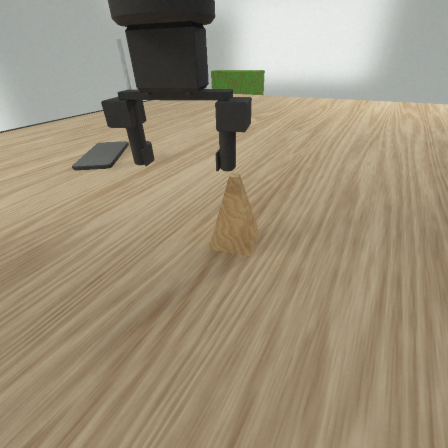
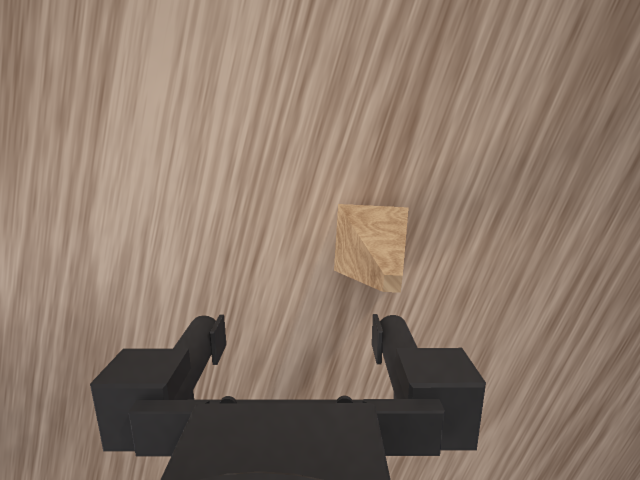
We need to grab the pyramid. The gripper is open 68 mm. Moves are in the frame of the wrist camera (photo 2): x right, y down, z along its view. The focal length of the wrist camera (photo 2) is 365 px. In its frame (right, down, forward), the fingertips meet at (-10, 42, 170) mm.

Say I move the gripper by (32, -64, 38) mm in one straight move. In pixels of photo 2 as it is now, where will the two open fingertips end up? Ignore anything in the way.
(298, 200) and (417, 200)

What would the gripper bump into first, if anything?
The pyramid

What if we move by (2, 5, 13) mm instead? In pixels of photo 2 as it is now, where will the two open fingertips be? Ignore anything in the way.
(236, 333) and (371, 333)

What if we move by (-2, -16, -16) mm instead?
(210, 300) and (372, 300)

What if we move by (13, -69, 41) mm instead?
(266, 193) and (384, 192)

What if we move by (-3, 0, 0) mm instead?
(218, 329) and (364, 329)

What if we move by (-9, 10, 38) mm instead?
(226, 330) and (346, 329)

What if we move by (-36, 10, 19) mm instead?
(165, 340) and (296, 339)
